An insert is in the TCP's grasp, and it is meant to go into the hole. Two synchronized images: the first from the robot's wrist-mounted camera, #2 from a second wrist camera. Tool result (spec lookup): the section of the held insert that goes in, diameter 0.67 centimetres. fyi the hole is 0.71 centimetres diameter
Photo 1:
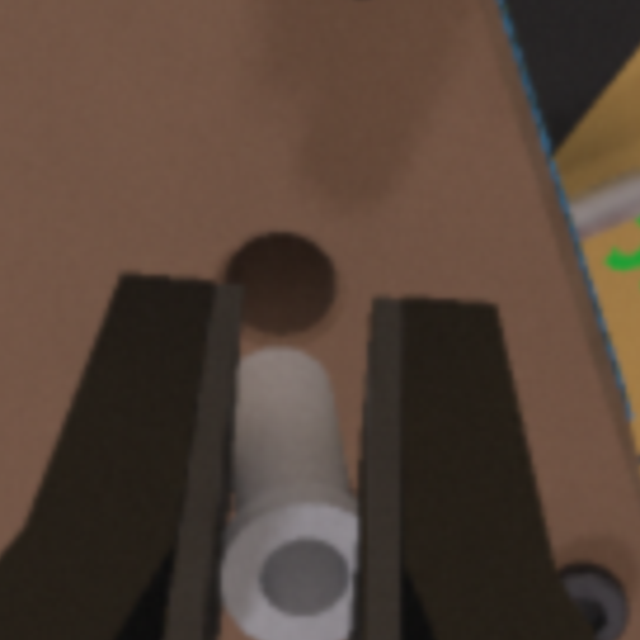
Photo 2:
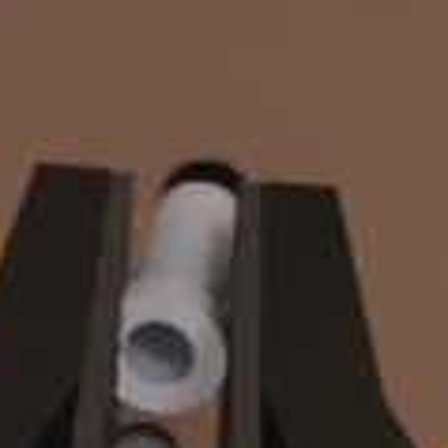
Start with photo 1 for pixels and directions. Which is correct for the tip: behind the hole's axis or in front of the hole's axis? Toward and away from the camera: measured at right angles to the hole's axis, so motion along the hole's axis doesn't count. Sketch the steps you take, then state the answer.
Photo 1: tip at [276, 397], hole at [280, 288]
Photo 2: tip at [201, 222], hole at [206, 204]
Let g be the gap along the axis, d the offset away from photo 1's camera, and s the offset to the right in photo 1
s ≈ -0.3 mm
In photo 1 it looks 6.3 mm out along the axis: 0.47 g + 0.89 d = 6.3
In photo 2 it looks 1.4 mm out along the axis: 0.47 g - 0.87 d + 0.13 s = 1.4
Solving: g = 8.2 mm, d = 2.8 mm
Answer: behind

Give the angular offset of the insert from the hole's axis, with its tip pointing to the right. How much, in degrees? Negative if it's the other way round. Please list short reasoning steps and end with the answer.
Tip at [276, 397]
10 mm back along its center line: [291, 490]
If it were straight, that would be at [277, 489]
The difference has a component of 13.4 px to the right
At about 17.78 px/mm, that's 13.4 / 17.78 = 0.8 mm
Its back end leans asin(0.8 / 10) = 5° that way, so its tip points to the left
Answer: -5
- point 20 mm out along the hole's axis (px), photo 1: [282, 460]
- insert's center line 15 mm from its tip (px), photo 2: [167, 326]
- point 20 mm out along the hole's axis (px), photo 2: [184, 339]
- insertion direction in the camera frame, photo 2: [0.12, -0.29, 0.95]
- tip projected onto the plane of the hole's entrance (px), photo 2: [209, 172]
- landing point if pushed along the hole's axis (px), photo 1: [276, 329]
